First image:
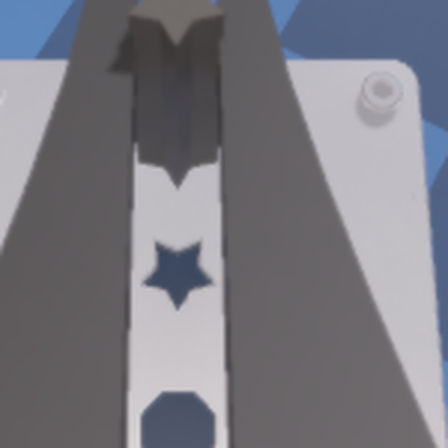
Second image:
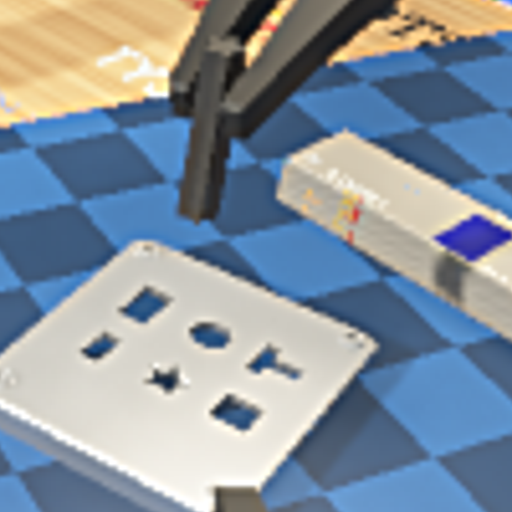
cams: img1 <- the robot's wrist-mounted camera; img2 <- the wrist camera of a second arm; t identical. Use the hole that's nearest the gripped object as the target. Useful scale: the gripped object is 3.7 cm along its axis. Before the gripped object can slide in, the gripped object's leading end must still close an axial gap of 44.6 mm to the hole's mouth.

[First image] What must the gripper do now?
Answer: It's lined up and straight, so guide it straight in.
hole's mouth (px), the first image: [177, 271]
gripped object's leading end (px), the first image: [177, 150]
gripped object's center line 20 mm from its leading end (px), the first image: [177, 77]
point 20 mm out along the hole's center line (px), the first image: [178, 223]
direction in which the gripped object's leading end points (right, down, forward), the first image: [-0.01, 0.52, 0.85]
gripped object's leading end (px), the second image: [195, 213]
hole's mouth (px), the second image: [166, 378]
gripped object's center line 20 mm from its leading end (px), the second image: [210, 128]
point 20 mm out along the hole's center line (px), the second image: [179, 308]
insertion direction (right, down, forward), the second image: [-0.05, 0.75, 0.66]
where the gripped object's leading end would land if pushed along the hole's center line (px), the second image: [166, 378]
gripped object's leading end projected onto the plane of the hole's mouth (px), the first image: [177, 271]
